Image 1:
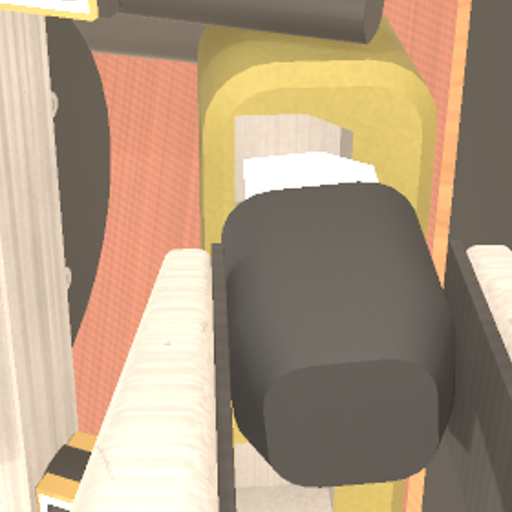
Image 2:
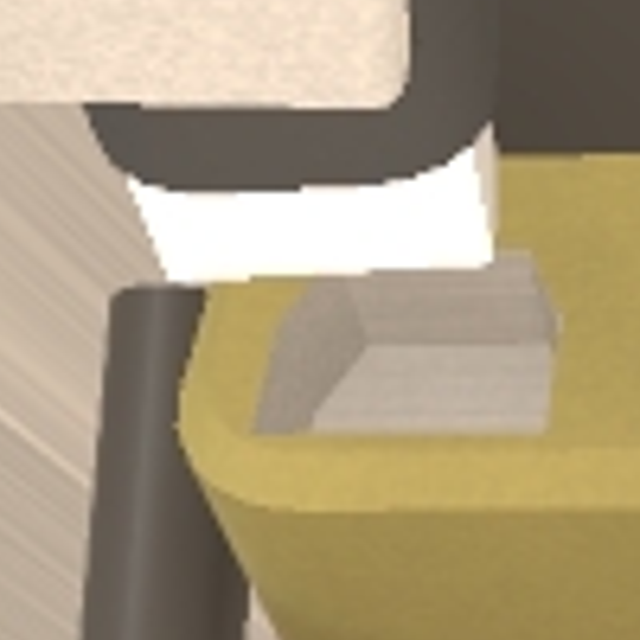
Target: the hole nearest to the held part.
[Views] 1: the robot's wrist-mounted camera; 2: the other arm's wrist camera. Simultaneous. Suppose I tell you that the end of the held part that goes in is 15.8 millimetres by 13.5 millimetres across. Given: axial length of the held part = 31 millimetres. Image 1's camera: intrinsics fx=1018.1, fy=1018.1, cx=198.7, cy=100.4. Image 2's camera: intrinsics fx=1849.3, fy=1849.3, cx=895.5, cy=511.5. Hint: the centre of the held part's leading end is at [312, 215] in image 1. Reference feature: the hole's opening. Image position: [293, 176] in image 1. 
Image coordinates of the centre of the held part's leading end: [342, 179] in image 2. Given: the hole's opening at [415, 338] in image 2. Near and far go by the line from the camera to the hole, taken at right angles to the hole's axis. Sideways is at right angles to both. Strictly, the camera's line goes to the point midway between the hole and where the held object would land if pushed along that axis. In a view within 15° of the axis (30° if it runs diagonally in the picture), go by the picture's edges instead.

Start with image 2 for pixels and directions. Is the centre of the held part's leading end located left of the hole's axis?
Yes
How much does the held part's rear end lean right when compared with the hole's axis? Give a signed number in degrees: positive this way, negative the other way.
+1.6
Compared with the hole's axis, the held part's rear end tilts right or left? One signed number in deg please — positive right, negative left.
+1.6
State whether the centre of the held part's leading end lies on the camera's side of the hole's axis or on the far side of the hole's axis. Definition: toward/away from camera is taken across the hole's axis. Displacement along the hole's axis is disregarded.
Far side
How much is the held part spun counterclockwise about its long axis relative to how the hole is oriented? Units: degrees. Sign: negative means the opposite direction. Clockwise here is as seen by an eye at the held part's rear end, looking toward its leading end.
+5.8
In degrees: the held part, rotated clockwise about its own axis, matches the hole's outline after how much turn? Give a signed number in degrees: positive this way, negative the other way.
+5.8
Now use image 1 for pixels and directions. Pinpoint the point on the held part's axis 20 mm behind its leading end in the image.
[335, 337]
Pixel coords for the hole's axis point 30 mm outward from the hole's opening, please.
[330, 332]
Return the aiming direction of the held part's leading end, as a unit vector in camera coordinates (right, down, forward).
[0.00, -0.45, 0.89]
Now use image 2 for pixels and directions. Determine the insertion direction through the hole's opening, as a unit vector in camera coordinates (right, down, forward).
[0.00, 0.60, 0.80]
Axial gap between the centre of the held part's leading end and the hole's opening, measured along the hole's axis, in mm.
11.5 mm
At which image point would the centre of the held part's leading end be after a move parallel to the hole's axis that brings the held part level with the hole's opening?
[391, 329]
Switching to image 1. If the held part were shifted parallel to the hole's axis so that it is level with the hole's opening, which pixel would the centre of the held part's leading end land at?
[299, 164]
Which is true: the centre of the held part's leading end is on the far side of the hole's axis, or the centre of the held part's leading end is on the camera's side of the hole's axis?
Camera's side
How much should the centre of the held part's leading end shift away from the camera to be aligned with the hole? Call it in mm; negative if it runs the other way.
+1.3
